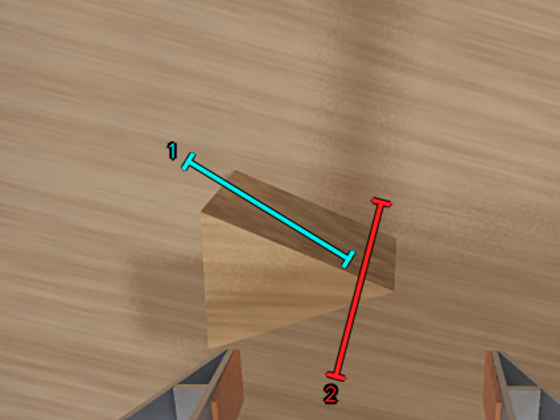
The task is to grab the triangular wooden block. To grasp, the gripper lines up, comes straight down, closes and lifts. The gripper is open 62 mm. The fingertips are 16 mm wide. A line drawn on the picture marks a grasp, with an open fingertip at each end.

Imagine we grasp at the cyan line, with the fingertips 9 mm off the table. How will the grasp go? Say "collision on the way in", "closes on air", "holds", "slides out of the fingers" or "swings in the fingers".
collision on the way in
